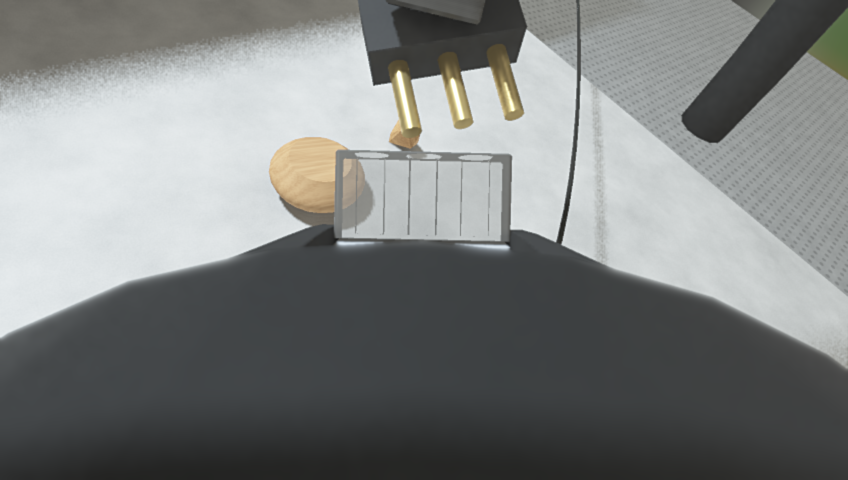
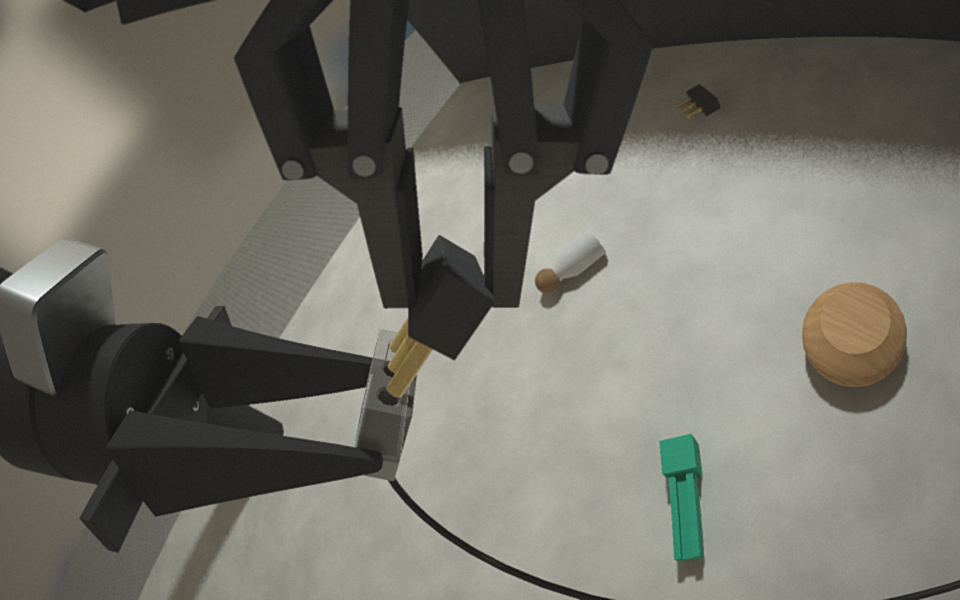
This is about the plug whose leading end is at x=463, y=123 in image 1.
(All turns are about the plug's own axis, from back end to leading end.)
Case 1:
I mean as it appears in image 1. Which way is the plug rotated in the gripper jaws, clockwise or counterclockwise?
Clockwise
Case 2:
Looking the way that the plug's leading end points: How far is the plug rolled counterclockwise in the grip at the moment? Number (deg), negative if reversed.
9
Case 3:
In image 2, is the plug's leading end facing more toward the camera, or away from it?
Away
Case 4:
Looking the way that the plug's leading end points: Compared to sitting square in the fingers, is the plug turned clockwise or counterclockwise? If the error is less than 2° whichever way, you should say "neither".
Counterclockwise
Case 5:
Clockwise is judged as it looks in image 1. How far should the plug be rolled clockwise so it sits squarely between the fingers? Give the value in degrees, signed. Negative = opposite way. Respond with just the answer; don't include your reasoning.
-9
